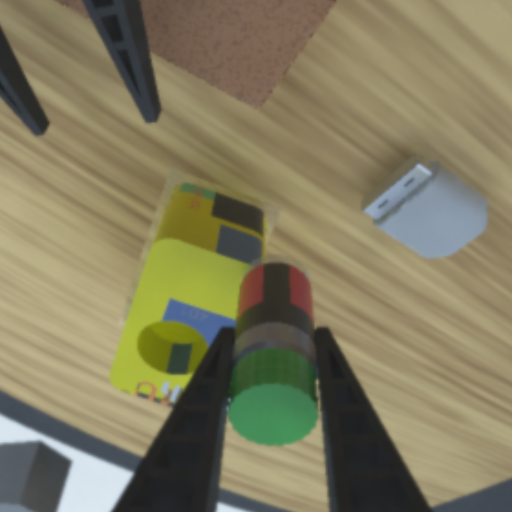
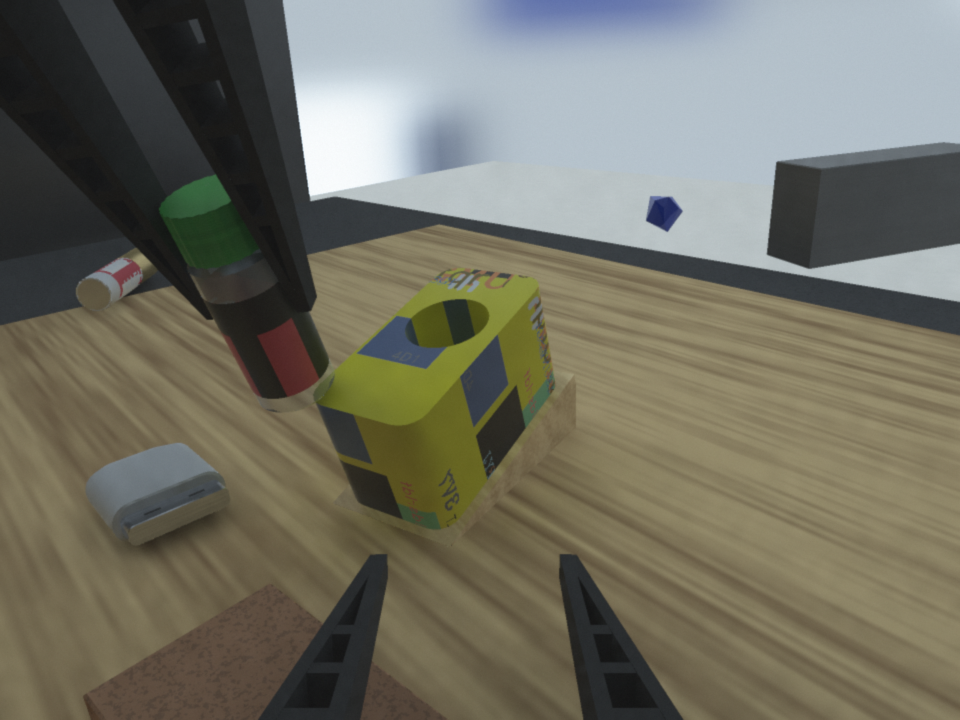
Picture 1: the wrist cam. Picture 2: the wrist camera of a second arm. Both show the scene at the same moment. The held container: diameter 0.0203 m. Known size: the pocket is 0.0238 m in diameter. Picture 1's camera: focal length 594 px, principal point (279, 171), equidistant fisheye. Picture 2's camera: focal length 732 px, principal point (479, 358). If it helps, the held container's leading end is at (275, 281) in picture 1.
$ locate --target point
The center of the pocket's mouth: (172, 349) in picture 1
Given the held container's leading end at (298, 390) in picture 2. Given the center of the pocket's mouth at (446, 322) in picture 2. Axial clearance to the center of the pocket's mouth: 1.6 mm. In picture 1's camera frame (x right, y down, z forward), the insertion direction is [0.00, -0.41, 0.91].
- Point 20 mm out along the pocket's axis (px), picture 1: (163, 392)
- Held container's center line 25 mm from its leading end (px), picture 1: (274, 332)
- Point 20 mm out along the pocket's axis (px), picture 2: (430, 259)
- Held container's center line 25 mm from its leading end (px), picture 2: (261, 311)
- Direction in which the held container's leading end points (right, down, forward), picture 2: [0.20, 0.76, 0.62]
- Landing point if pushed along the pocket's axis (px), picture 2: (300, 394)
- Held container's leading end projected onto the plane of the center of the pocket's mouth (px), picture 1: (275, 278)

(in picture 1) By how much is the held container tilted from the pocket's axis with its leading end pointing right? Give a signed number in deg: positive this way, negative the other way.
1

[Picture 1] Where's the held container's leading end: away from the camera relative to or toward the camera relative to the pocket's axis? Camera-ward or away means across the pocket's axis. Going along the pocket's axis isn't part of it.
Toward

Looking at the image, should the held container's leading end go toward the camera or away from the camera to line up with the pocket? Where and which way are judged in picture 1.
Away

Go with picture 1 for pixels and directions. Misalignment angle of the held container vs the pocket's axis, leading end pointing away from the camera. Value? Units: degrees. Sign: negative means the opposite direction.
3
